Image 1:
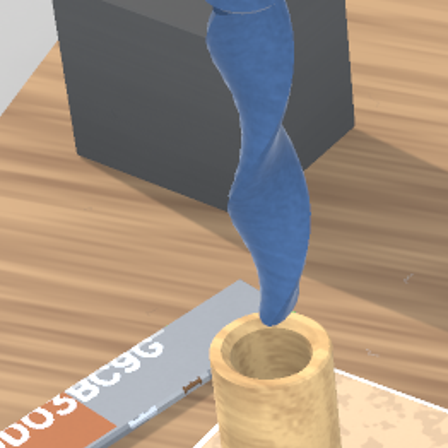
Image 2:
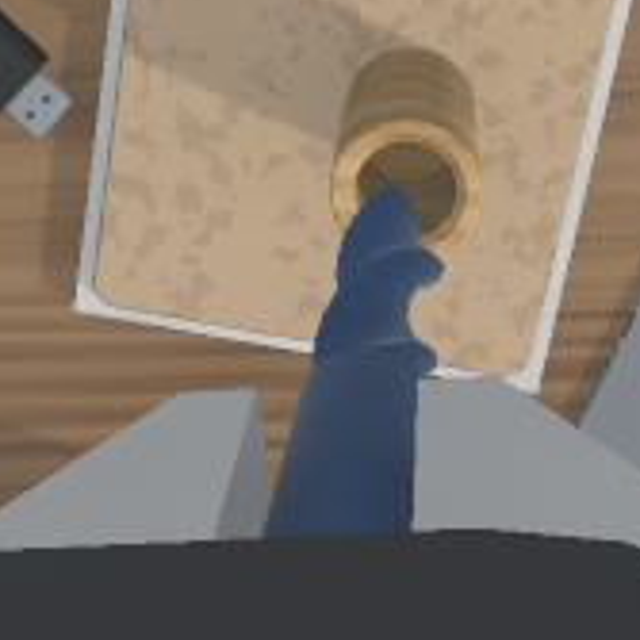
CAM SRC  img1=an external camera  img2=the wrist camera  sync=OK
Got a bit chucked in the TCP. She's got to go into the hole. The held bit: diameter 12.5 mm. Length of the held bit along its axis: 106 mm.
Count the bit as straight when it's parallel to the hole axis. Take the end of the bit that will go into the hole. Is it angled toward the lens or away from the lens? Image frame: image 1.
Away from the lens
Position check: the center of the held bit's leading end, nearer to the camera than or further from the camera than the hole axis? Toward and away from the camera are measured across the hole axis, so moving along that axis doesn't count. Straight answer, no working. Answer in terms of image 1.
further
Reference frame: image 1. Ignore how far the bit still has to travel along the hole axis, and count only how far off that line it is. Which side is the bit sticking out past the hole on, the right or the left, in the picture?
right
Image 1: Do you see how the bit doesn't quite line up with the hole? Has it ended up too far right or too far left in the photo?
It's ended up too far right.
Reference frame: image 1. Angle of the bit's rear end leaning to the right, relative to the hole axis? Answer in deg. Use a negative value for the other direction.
-0.3
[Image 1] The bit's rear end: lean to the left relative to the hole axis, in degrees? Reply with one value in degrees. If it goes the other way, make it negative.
0.3
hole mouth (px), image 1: (270, 347)
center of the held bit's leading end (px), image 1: (279, 300)
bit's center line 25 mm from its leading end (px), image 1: (265, 176)
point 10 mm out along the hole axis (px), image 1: (265, 297)
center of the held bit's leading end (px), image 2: (395, 233)
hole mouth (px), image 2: (405, 193)
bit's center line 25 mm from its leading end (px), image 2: (385, 295)
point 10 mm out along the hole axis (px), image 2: (403, 218)
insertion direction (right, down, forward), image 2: [0.07, -0.38, 0.92]
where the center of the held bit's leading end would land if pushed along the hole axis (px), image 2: (396, 214)
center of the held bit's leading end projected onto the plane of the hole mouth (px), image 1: (283, 338)
